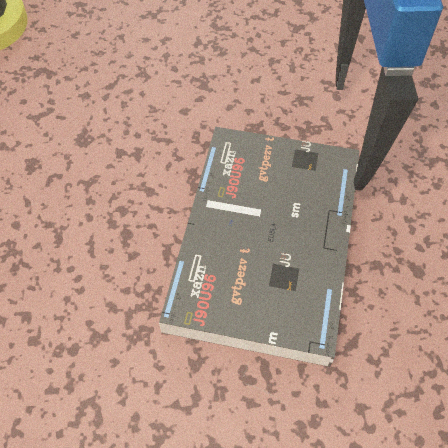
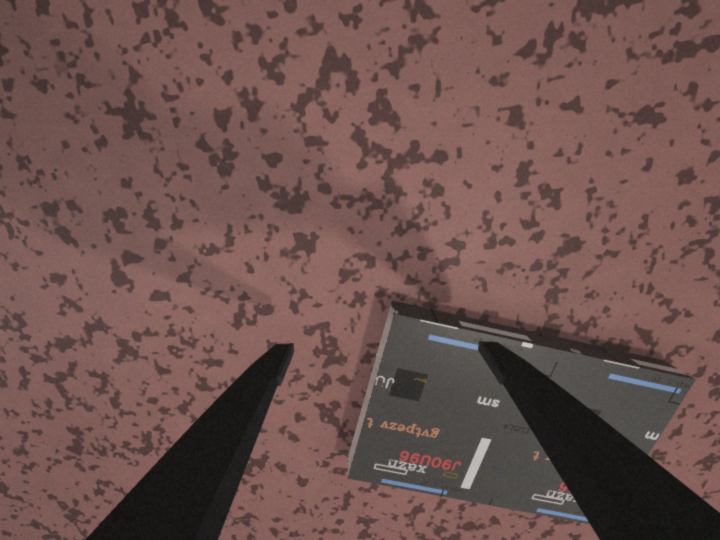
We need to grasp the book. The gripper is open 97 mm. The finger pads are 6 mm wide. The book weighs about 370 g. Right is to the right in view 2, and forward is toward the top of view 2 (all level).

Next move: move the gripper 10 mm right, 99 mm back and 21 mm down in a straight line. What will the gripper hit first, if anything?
The book
